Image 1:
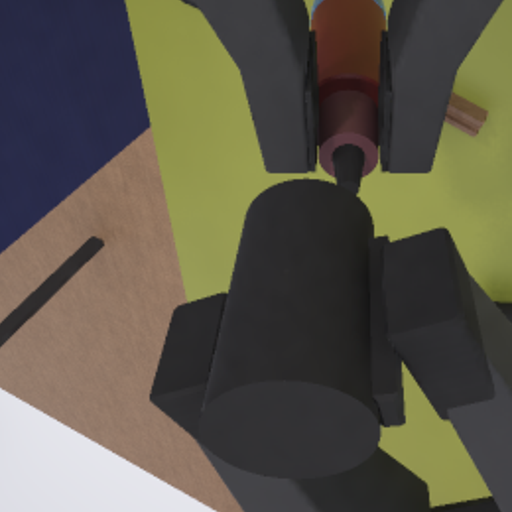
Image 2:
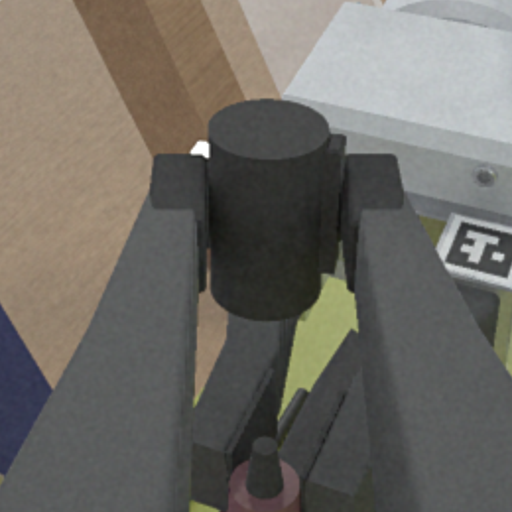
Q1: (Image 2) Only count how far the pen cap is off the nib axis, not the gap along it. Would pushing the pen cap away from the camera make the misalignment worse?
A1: Yes
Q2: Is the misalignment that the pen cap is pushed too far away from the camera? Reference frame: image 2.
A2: Yes
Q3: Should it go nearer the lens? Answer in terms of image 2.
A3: Yes
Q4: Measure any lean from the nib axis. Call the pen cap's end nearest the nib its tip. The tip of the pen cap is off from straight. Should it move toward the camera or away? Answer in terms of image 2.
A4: away
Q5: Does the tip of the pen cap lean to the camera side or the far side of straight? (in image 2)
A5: It leans to the camera side, by 2.2°.
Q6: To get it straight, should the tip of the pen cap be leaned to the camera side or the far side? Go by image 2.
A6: Lean it 2.2° to the far side.
